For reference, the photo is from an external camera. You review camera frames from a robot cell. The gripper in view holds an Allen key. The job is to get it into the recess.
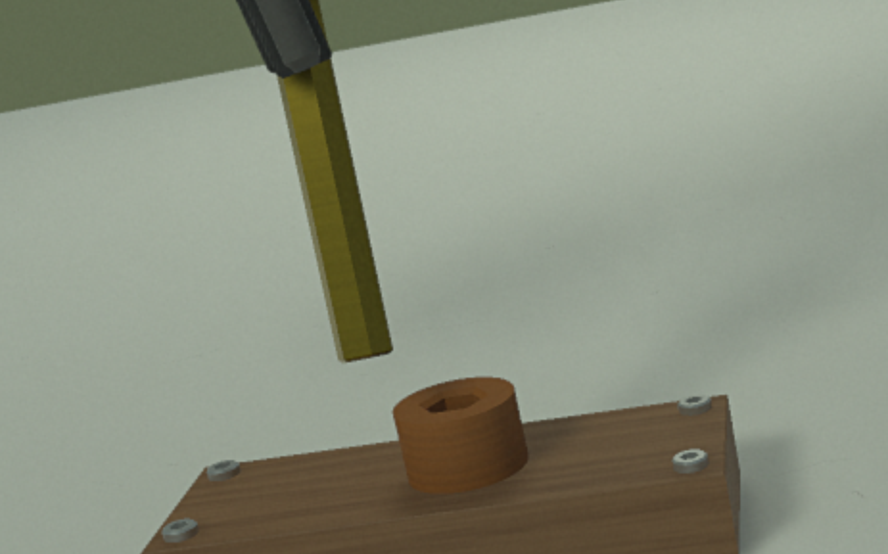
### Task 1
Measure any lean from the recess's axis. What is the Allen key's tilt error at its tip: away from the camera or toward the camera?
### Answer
The tip is off by 16° toward the camera.
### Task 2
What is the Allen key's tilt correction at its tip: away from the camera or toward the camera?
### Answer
The tip needs 16° away from the camera.
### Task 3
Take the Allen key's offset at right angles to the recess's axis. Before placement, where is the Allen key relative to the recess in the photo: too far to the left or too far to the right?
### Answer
It's too far to the left.
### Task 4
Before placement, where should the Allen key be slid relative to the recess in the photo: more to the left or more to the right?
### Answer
It should be slid more to the right.
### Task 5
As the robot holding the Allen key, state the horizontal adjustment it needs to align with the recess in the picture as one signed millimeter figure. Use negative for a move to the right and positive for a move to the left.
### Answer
-12.2 mm
